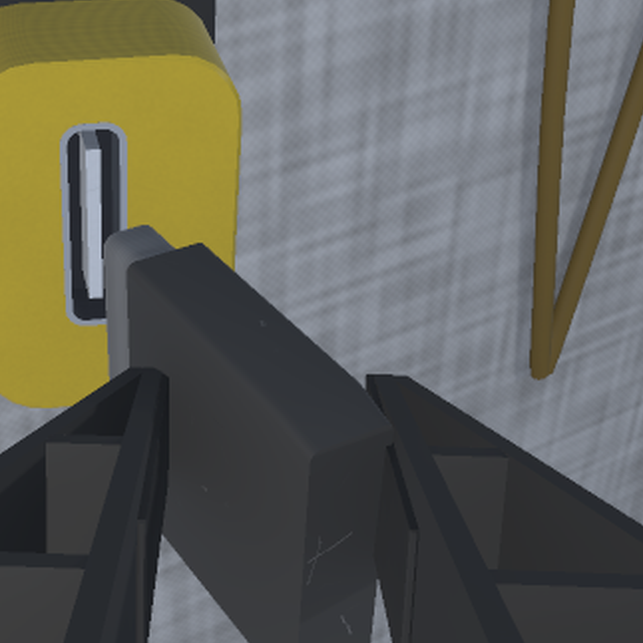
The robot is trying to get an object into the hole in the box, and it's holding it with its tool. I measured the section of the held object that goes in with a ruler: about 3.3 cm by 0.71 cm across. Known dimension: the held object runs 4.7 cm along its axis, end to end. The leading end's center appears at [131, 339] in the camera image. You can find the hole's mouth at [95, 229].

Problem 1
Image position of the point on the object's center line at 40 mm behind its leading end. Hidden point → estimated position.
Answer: [306, 527]
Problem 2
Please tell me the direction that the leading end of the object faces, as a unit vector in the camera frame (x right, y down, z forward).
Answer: [-0.48, -0.49, 0.72]
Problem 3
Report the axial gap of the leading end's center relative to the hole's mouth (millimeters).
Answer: 38 mm
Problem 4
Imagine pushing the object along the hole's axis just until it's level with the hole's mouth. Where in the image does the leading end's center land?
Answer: [93, 193]
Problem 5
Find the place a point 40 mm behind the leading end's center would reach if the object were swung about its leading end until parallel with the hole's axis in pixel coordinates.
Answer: [190, 563]
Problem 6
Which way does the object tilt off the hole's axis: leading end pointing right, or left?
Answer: Left
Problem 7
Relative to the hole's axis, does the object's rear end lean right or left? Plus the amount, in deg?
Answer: Right, 19°
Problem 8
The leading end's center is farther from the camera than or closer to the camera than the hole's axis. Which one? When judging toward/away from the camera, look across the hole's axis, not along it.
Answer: Closer
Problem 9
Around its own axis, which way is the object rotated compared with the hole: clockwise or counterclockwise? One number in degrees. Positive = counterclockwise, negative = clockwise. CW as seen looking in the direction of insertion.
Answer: 1
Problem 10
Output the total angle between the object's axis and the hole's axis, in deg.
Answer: 19°
